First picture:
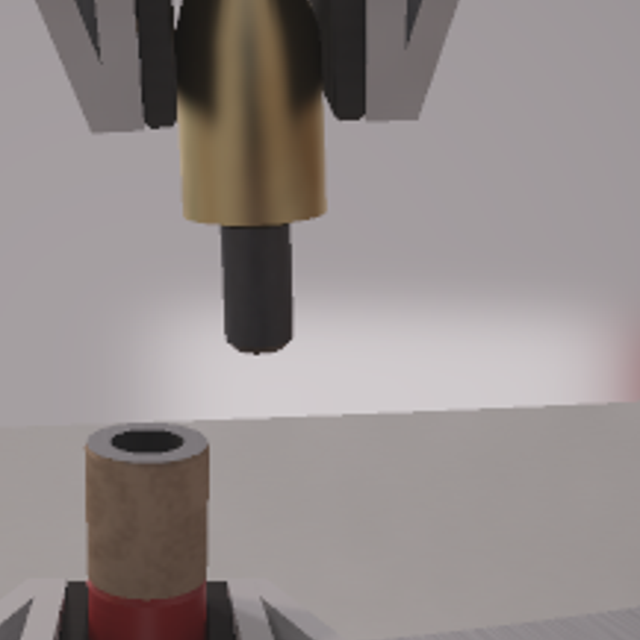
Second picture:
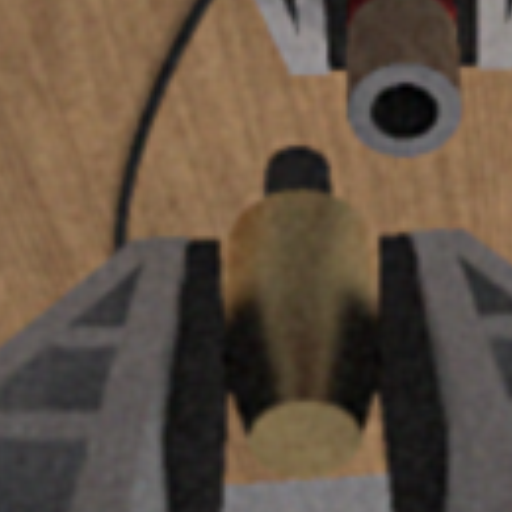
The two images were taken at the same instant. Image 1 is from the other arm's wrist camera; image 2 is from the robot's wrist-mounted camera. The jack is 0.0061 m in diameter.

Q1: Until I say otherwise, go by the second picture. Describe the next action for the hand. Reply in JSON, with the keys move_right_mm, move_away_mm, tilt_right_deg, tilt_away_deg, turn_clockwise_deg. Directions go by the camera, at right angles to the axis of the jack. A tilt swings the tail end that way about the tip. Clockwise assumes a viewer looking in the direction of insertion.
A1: {"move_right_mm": 9.0, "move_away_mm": -0.1, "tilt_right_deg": -3, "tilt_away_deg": 2, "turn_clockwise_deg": 0}
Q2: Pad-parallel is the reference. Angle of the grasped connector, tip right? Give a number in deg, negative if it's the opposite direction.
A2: 0.0
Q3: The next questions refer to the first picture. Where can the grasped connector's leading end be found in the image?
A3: (259, 347)
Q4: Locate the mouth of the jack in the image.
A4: (147, 441)
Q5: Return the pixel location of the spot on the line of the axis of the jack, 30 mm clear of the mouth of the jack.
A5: (147, 72)
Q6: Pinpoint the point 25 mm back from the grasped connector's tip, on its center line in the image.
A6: (246, 32)
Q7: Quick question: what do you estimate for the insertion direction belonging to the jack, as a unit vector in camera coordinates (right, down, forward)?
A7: [0.00, 0.96, 0.28]
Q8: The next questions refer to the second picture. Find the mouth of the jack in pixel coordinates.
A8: (404, 111)
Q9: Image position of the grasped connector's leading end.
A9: (297, 167)
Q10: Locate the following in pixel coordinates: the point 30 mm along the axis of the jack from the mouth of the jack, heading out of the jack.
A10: (411, 353)
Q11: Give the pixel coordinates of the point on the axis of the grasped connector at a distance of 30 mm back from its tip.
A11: (304, 423)
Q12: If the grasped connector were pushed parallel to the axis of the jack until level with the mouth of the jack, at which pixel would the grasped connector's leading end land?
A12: (301, 110)
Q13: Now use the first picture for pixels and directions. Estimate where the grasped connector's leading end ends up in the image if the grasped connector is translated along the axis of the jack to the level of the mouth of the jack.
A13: (256, 443)
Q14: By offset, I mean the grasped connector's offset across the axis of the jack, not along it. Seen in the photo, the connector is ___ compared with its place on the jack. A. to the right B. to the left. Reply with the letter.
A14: A
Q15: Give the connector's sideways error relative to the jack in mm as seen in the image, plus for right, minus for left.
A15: +9.0 mm
